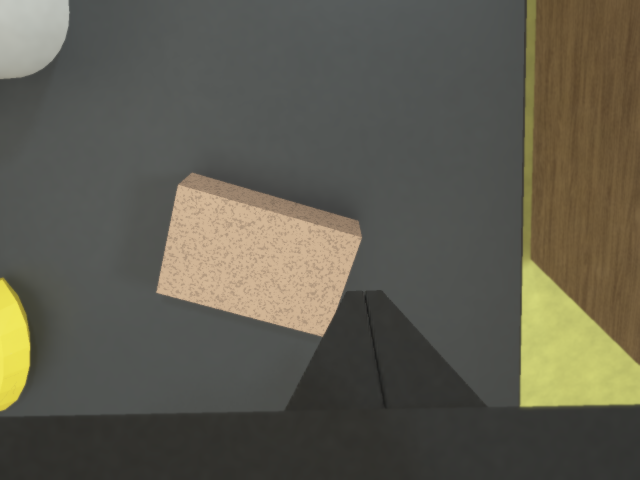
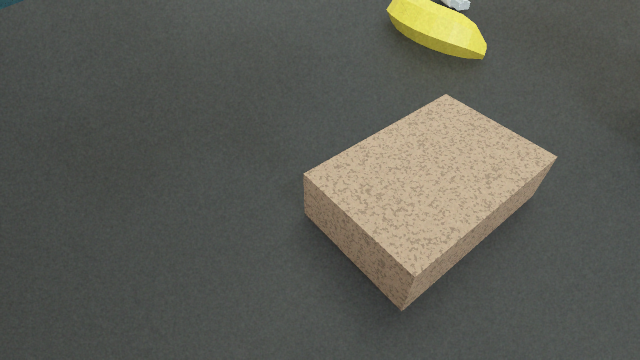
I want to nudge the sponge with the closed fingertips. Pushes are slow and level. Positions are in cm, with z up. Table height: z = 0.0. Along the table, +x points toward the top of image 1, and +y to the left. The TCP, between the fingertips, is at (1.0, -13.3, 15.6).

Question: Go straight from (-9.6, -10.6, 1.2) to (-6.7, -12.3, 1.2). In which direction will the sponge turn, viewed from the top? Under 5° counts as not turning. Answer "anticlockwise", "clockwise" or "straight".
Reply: anticlockwise
